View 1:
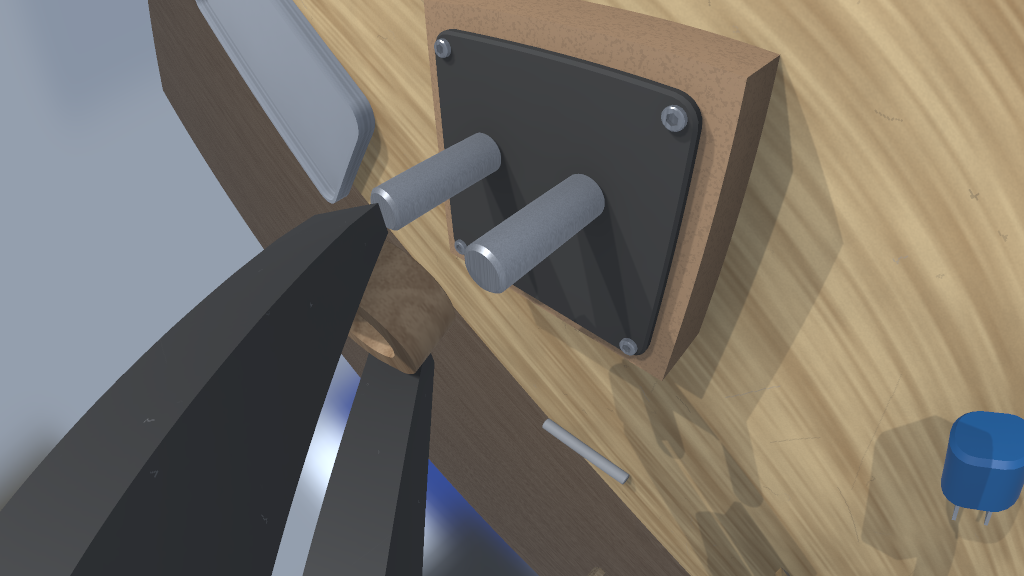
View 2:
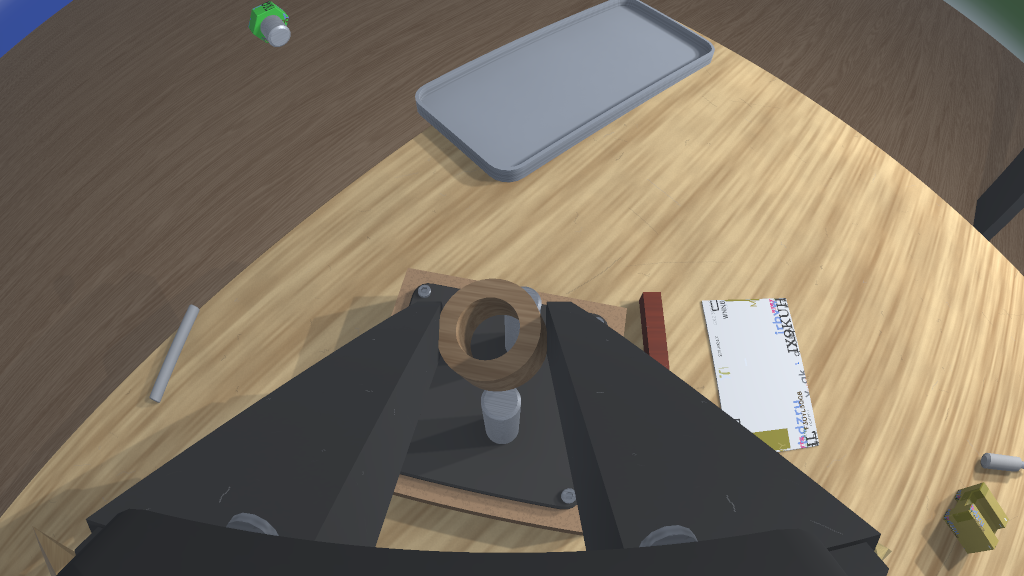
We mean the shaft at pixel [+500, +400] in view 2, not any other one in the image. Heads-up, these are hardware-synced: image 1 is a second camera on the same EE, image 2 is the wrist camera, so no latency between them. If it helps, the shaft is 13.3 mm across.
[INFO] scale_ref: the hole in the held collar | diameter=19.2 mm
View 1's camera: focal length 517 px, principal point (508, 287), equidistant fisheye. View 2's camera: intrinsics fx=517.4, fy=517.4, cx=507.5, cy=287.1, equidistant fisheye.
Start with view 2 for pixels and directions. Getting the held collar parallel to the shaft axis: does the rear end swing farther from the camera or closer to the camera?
farther
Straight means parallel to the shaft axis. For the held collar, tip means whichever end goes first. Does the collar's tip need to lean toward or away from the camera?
It needs to lean toward the camera.
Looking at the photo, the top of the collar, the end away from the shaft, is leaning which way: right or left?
left
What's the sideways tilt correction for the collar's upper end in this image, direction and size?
Right, 12.7°
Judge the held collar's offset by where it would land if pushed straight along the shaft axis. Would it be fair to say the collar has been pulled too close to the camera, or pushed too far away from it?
pushed
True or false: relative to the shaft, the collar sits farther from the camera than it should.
True
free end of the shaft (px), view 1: (481, 271)
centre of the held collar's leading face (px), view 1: (402, 281)
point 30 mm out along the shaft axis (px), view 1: (379, 348)
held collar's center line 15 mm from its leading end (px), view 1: (362, 328)
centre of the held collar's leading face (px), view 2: (499, 343)
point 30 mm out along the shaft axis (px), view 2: (499, 369)
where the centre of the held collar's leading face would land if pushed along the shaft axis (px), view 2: (500, 357)
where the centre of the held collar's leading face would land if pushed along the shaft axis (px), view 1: (439, 255)
